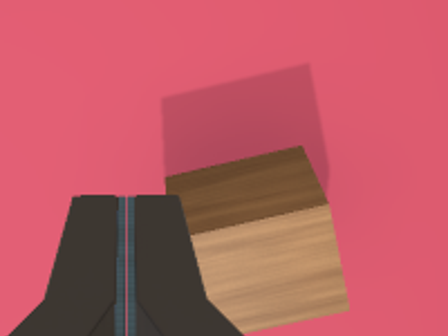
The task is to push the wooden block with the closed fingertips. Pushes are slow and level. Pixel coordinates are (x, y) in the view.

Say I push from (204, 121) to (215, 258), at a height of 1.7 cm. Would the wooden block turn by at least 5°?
Yes

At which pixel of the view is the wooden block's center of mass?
(252, 240)

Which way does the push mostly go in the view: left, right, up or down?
down
